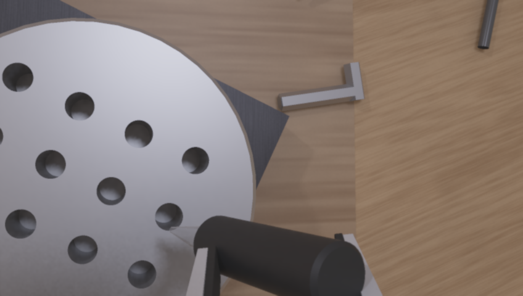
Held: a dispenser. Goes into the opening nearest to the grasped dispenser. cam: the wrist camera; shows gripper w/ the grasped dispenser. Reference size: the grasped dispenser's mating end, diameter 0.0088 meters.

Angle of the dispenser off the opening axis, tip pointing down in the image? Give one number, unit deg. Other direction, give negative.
-1.4
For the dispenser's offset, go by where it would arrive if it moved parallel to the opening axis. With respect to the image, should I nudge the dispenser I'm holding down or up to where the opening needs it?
up
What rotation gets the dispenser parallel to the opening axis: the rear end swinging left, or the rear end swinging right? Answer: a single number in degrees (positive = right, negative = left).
-21.1
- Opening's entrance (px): (169, 216)
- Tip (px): (172, 229)
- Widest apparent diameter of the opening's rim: 28 px
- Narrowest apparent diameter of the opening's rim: 27 px
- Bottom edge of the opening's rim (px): (169, 230)
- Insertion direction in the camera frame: [-0.23, 0.02, 0.97]
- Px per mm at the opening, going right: 3.0
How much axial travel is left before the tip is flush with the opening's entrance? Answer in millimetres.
Can't tell exactly from nearly end-on: roughly 13 to 34 mm. A side view would settle it.
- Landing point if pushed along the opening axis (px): (165, 219)
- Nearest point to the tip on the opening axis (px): (176, 226)
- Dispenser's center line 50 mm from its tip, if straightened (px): (192, 259)
